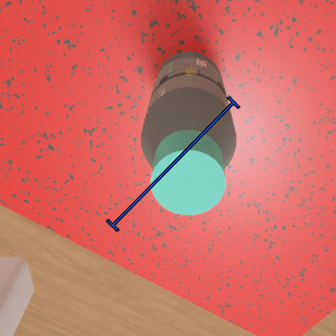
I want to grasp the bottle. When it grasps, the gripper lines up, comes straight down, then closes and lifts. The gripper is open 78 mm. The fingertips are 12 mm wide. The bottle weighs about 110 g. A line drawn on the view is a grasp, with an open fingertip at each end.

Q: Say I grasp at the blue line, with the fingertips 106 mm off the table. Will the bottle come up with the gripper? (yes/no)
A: yes
